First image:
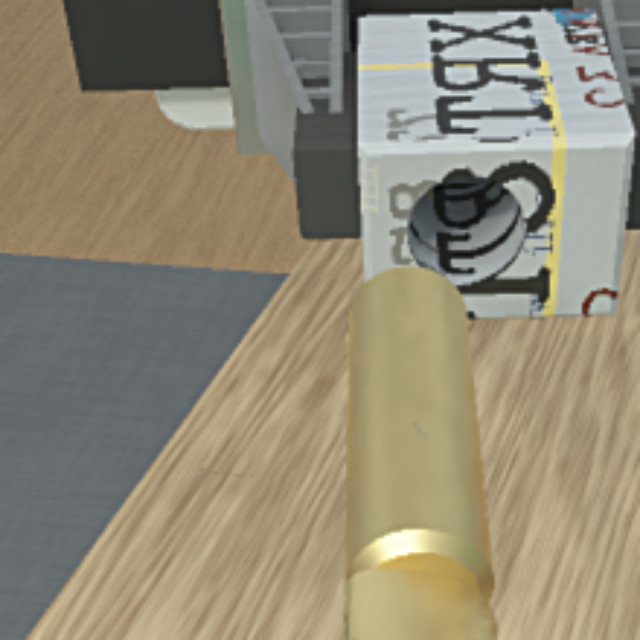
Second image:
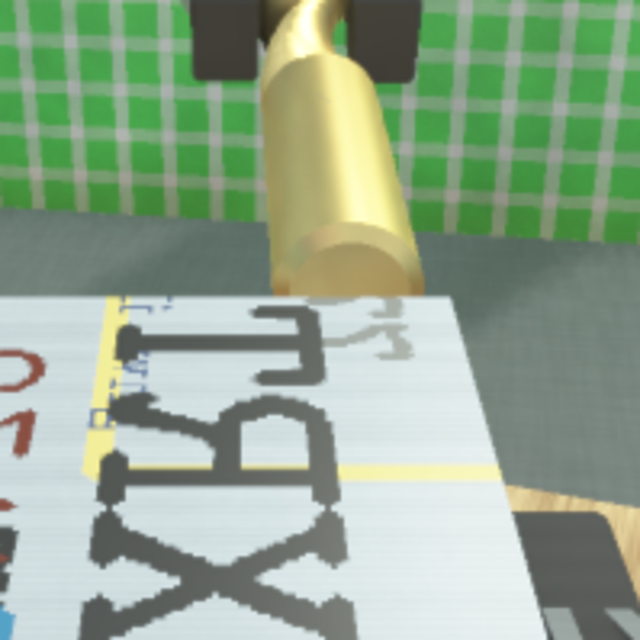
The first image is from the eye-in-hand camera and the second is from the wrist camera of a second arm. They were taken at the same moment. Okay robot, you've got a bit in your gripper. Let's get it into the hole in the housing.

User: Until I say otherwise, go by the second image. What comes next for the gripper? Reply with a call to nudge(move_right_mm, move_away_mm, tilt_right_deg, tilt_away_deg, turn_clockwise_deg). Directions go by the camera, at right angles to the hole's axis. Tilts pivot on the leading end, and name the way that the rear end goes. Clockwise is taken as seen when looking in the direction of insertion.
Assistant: nudge(-7.2, -0.5, 0, 0, 0)
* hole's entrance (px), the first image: (466, 232)
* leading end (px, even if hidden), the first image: (407, 313)
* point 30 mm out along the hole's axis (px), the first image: (482, 382)
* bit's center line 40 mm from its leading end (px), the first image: (418, 570)
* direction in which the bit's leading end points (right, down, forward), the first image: [-0.02, -0.71, 0.70]
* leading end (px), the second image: (349, 297)
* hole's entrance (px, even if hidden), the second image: (267, 420)
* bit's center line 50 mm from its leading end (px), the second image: (315, 83)
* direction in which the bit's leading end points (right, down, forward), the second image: [0.00, 0.51, -0.86]
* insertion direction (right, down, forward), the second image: [0.00, 0.51, -0.86]
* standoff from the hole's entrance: 17.6 mm
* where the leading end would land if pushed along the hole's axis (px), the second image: (368, 415)
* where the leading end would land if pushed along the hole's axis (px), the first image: (404, 230)
